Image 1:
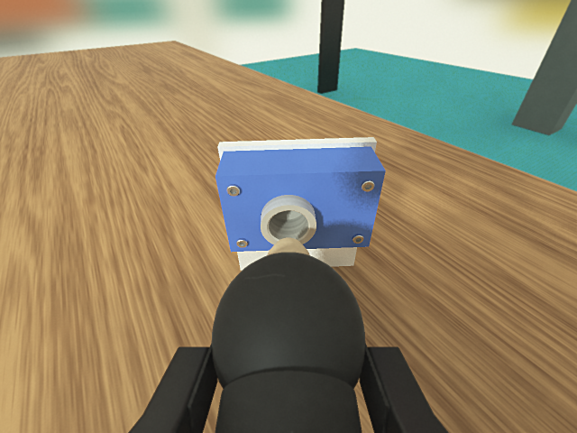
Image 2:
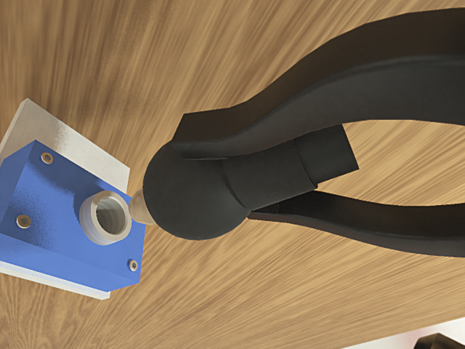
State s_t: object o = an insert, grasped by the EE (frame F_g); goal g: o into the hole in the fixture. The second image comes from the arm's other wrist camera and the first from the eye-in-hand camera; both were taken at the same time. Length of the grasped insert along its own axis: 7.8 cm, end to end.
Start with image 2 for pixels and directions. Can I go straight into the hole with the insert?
Not yet. Tilt the insert's tail end 2° closer to the camera, pivoting on its tip. Shift the insert 2.0 mm up in the image and 1.2 mm farther from the camera. Then push it straight in.
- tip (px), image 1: (288, 247)
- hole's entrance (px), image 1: (288, 227)
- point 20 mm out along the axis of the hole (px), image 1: (290, 269)
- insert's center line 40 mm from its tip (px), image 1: (288, 380)
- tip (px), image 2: (137, 210)
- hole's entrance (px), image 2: (112, 215)
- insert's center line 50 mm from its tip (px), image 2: (257, 162)
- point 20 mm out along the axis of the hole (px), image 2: (151, 198)
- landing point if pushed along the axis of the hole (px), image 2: (112, 220)
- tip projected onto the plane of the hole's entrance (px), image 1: (287, 222)
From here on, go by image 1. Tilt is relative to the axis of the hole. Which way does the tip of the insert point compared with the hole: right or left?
Right
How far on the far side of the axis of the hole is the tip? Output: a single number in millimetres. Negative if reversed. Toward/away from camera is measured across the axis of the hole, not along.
-2.3
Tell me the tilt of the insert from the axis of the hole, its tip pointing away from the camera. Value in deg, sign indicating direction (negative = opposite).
-1
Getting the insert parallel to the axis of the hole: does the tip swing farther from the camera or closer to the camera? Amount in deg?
farther, 1°
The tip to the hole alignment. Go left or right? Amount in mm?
right, 0.4 mm
